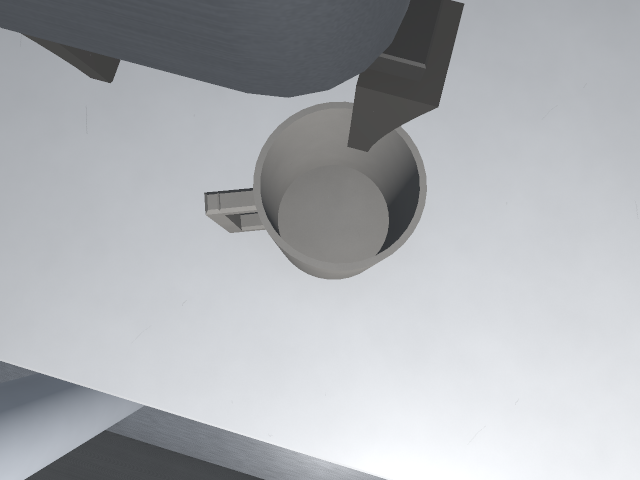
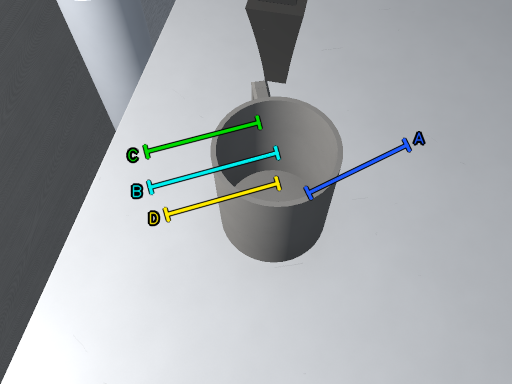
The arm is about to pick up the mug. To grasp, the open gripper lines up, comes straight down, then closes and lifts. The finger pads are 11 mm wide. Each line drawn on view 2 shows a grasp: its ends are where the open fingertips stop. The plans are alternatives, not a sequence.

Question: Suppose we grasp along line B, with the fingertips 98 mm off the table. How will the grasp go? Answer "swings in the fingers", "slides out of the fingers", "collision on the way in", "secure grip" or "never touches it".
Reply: never touches it

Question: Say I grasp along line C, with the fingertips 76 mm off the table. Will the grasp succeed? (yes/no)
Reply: no
